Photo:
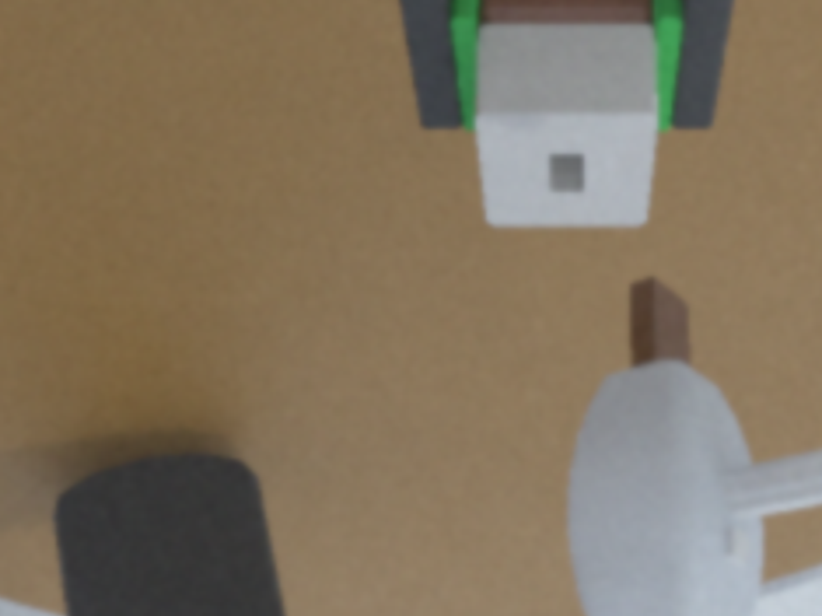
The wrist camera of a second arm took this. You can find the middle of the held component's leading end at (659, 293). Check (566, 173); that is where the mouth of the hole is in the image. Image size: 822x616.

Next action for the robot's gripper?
Turn the held component 34° clockwise, as seen from its rear end. Move the held component 8 mm to the left and 5 mm further from the camera. Then guide it straight in.

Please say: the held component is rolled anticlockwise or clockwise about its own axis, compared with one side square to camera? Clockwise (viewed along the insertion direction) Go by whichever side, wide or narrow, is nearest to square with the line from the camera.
Anticlockwise

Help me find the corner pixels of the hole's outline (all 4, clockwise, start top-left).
(548, 153), (584, 153), (583, 192), (549, 192)

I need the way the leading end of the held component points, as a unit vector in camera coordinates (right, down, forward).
[0.00, -0.91, 0.42]

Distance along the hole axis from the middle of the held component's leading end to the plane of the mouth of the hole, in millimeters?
16 mm

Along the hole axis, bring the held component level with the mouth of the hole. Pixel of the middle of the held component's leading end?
(654, 141)

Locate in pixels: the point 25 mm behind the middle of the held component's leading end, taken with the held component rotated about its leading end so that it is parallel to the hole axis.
(667, 571)

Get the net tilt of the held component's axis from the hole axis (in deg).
1°
